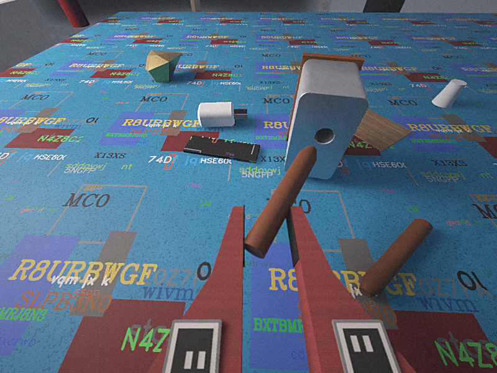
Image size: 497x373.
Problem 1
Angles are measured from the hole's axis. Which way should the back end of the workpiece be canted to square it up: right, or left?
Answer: It should be canted right.
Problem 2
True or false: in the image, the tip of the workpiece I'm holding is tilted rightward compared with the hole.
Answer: True
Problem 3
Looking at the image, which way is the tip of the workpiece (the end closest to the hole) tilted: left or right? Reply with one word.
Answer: right
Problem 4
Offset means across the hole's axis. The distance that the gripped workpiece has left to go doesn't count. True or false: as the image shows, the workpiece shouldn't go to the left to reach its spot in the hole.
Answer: True
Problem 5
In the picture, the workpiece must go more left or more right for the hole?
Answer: More right
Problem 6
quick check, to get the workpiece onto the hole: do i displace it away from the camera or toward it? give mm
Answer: away from the camera, 6 mm
